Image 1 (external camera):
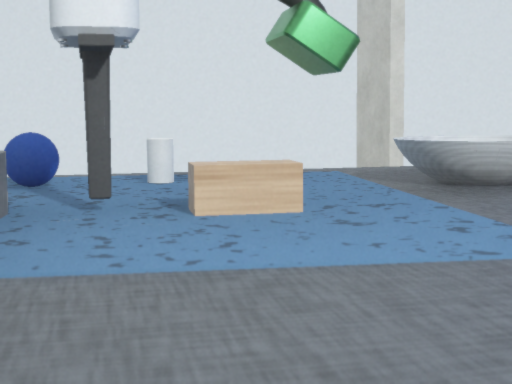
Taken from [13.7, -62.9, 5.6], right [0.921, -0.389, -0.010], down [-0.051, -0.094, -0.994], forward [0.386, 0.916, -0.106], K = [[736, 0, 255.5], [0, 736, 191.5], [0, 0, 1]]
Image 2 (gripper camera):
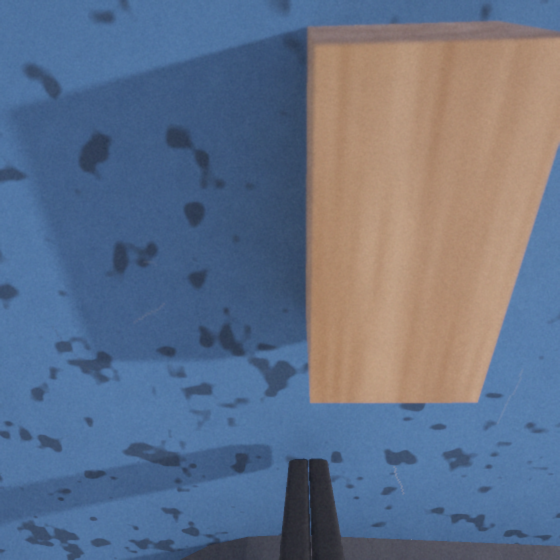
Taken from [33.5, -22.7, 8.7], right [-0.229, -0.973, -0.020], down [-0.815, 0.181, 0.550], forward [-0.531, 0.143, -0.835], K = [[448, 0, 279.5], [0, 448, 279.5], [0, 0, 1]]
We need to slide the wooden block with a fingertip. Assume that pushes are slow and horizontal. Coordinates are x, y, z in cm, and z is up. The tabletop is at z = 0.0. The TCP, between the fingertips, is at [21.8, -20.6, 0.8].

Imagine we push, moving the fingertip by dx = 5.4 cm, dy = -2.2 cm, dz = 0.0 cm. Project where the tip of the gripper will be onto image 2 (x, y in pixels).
[359, 313]

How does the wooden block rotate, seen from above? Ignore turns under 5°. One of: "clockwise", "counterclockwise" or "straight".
straight

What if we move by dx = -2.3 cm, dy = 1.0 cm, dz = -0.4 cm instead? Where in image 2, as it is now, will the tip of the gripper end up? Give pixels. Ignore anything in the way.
[290, 504]

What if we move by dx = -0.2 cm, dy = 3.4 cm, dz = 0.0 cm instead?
[200, 487]
